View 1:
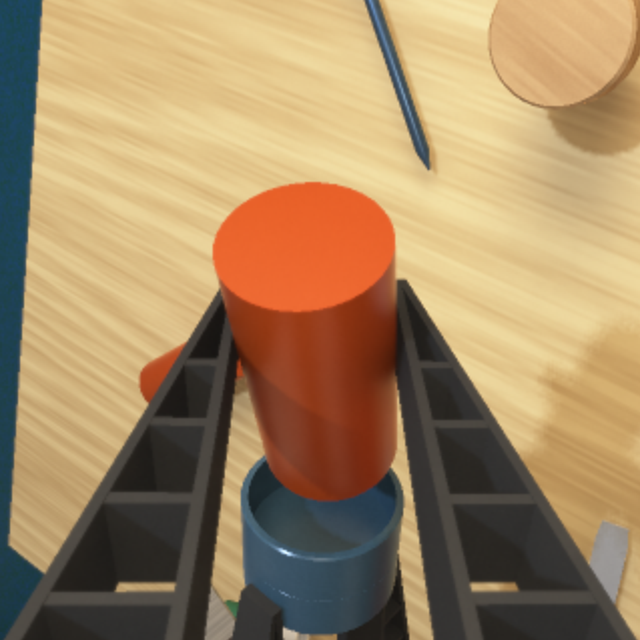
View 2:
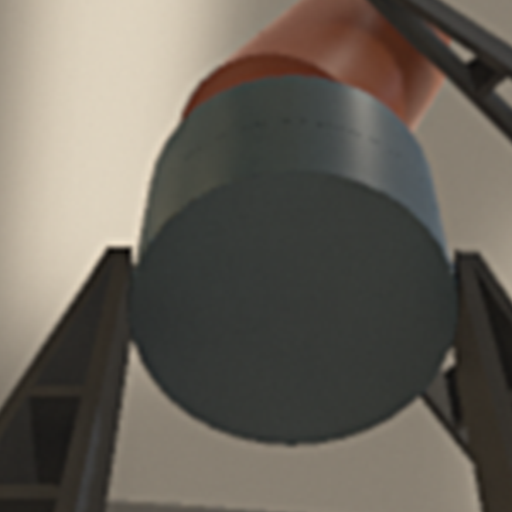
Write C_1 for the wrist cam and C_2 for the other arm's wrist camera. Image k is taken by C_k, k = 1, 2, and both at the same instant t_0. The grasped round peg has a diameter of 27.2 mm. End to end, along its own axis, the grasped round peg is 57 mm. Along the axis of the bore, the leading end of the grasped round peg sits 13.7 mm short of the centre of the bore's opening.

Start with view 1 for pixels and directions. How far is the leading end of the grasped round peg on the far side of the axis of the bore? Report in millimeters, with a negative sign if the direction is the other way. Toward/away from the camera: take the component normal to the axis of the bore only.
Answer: +2

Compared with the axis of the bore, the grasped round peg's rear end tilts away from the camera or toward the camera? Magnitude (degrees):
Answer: 16.8° toward

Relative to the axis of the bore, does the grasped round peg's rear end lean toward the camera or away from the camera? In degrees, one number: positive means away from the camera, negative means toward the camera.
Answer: -16.8
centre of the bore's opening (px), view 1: (322, 492)
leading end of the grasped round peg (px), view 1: (330, 439)
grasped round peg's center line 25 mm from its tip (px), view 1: (320, 367)
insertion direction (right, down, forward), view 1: [-0.03, 0.85, 0.53]
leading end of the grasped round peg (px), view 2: (275, 156)
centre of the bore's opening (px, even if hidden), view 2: (291, 207)
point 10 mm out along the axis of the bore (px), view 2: (290, 169)
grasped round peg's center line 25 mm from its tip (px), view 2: (323, 101)
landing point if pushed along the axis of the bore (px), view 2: (274, 207)
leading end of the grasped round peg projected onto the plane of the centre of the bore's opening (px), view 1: (328, 487)

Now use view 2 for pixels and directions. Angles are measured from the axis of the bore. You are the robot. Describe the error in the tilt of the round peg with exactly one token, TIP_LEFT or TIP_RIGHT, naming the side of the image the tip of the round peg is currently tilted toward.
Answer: TIP_LEFT

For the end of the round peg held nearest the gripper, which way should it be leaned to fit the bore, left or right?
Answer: left

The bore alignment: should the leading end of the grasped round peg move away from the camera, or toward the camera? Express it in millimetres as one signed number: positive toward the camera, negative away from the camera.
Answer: 0
